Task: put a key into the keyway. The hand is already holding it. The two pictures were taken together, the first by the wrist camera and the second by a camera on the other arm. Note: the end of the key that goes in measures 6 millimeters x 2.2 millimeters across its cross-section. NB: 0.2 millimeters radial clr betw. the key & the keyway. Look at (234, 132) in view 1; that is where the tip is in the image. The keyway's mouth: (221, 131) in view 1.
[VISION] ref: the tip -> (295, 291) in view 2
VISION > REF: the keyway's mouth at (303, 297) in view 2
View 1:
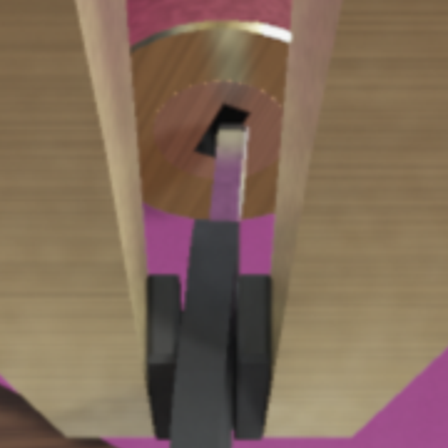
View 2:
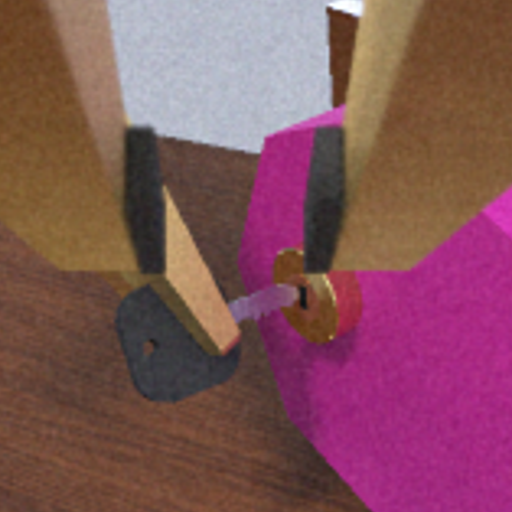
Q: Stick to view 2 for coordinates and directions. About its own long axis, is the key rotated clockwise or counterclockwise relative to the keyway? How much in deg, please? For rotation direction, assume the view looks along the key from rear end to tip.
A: Counterclockwise, 24°
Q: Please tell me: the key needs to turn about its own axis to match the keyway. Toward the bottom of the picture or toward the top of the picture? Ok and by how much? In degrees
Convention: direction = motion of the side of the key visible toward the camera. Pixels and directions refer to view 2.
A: Down, 24°
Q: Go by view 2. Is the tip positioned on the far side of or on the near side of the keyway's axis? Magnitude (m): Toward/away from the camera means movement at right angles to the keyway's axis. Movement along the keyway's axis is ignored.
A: Near side, 0.0015 m
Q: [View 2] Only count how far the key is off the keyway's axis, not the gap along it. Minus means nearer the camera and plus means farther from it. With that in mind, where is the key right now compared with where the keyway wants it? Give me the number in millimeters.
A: -1.5 mm
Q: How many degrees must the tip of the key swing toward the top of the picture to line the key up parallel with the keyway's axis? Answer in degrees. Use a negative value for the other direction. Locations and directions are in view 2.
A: +4
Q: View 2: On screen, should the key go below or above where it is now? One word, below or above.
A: below
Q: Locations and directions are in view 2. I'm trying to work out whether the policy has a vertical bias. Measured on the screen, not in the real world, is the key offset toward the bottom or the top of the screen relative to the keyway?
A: Top
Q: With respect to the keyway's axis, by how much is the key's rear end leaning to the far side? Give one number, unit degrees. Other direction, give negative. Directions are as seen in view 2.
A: +3
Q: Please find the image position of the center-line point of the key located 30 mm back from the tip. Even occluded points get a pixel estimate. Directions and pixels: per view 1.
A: (207, 410)
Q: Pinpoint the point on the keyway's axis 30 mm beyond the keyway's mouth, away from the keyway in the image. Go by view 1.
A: (222, 415)
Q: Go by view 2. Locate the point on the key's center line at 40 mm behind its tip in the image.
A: (148, 348)
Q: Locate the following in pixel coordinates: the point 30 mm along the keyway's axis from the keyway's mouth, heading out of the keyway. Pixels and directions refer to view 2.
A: (201, 345)
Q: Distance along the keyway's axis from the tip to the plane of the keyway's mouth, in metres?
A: 0.0022 m
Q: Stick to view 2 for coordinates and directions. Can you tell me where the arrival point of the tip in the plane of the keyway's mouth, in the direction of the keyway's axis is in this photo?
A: (302, 288)
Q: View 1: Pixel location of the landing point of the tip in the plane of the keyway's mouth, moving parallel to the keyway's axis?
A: (234, 113)
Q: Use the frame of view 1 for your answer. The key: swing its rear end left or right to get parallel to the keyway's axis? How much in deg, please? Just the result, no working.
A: Right, 4°
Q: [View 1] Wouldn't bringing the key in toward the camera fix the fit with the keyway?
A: No
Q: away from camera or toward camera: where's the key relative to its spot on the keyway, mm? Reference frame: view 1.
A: toward camera, 2.2 mm
